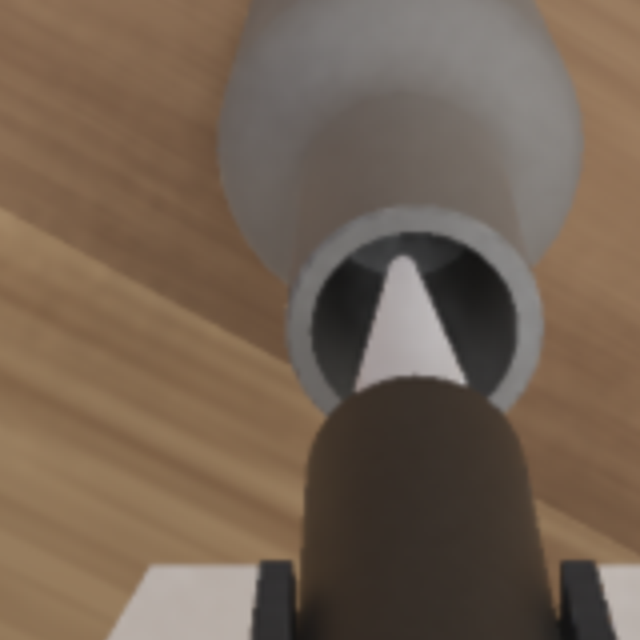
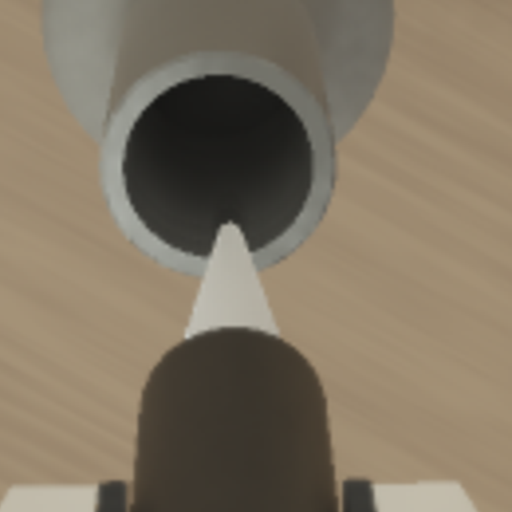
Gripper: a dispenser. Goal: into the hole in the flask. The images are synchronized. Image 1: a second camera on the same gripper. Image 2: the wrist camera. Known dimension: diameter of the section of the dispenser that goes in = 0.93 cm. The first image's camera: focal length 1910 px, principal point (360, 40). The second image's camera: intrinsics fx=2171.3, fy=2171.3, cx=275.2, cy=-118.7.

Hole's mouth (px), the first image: (414, 331)
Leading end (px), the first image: (402, 268)
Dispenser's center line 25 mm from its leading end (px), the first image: (411, 400)
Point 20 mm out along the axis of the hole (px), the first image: (423, 440)
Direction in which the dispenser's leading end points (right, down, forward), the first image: [0.00, -0.21, 0.98]
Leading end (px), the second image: (230, 233)
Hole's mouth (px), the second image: (218, 167)
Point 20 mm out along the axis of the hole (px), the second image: (218, 249)
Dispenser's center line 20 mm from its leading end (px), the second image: (231, 324)
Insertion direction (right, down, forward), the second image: [-0.03, -0.17, 0.98]
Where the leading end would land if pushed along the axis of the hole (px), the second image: (230, 229)
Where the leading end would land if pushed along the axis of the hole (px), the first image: (402, 263)

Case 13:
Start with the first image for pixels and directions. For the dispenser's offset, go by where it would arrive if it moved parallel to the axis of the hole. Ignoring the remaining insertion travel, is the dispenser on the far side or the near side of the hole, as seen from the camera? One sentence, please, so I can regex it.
It is on the near side.

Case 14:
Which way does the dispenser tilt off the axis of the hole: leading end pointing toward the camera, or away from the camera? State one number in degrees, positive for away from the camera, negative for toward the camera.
0

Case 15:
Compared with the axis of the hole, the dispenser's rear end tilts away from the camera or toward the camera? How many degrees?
0°

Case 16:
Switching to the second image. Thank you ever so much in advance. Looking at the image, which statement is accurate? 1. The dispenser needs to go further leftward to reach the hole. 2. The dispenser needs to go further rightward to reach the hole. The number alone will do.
1
